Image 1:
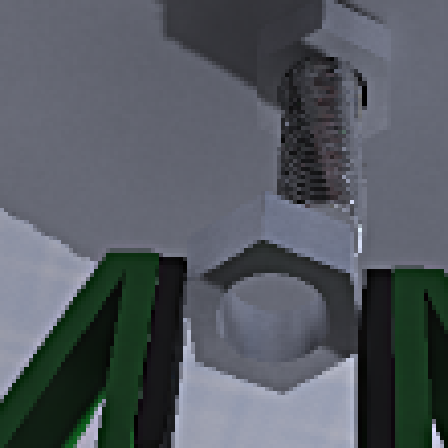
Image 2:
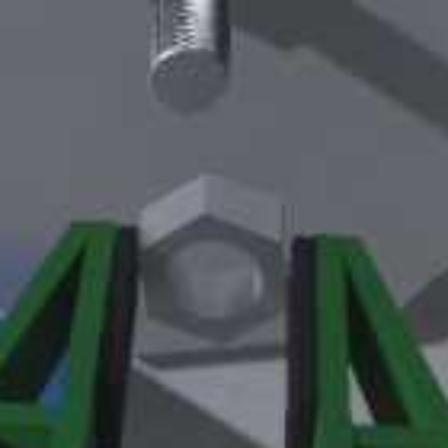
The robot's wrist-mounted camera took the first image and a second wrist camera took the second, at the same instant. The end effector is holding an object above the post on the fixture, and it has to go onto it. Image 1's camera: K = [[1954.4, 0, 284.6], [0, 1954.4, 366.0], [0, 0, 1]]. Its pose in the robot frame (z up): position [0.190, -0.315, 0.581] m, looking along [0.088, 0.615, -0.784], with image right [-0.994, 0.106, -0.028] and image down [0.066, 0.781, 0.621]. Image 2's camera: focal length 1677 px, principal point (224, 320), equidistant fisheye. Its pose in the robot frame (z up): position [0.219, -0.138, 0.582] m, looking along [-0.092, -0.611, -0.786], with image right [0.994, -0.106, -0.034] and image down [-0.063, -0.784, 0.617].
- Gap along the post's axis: 15.0 mm
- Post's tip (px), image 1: (319, 240)
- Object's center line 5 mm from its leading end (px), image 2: (214, 268)
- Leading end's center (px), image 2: (216, 236)
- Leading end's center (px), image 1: (275, 267)
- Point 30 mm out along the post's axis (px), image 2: (168, 265)
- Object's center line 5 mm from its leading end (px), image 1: (273, 305)
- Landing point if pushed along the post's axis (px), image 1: (281, 165)
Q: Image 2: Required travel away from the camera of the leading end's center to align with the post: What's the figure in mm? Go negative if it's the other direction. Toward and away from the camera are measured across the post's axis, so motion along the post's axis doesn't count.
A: -7.4
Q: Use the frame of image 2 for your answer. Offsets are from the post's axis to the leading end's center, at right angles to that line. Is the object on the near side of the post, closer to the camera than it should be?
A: No
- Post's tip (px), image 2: (187, 82)
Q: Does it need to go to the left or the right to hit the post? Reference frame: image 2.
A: left
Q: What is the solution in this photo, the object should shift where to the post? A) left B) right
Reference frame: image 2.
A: A
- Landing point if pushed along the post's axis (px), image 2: (221, 149)
